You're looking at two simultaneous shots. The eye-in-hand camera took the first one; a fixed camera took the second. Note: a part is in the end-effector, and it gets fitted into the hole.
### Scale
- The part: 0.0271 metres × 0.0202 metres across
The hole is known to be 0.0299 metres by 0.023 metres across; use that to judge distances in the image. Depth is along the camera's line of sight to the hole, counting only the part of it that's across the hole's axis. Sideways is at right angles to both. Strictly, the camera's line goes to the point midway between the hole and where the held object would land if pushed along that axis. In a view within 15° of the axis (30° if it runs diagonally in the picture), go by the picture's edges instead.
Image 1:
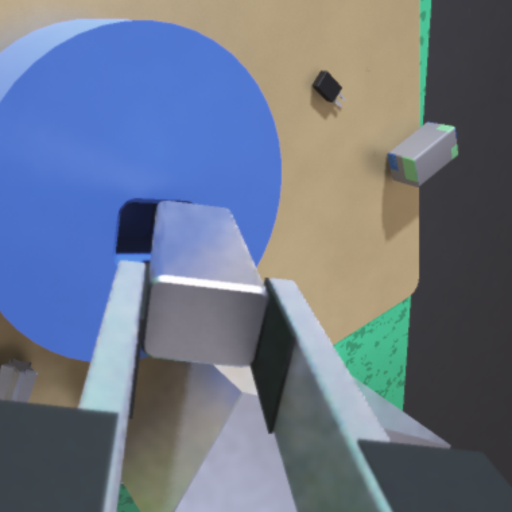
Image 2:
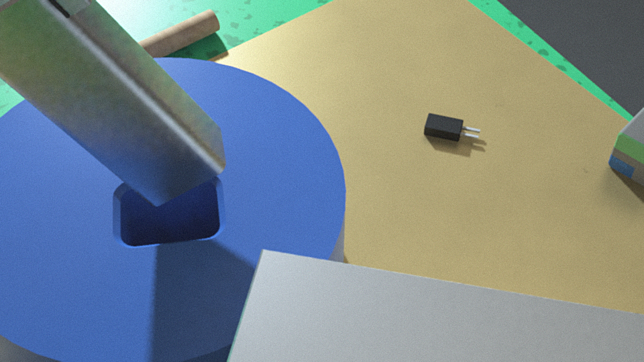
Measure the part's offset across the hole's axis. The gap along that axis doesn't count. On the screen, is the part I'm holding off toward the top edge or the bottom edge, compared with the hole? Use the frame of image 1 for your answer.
top

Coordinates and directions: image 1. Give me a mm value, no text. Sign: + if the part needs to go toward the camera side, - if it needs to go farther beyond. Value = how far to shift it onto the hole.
4

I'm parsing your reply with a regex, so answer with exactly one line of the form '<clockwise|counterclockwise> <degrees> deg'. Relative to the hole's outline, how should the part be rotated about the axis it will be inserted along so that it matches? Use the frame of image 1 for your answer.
clockwise 2 deg

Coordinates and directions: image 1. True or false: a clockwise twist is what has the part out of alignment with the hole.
False

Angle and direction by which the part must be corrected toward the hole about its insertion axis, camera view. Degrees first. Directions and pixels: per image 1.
2° clockwise

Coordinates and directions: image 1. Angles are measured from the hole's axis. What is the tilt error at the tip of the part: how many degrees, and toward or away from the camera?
26° away from the camera
